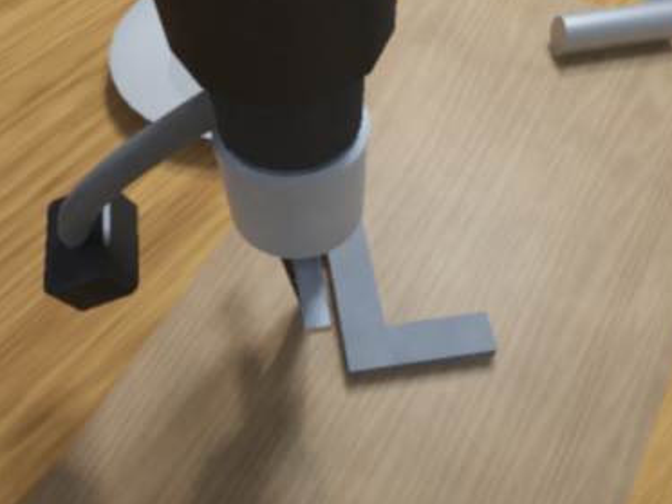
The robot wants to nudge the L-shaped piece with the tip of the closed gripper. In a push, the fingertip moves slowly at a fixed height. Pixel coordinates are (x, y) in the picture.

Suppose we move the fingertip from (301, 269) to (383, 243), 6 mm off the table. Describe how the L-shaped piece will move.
It slides, and turns clockwise by about 30° (seen from above).

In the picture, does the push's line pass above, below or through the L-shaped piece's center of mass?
Above it

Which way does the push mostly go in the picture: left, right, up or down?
right
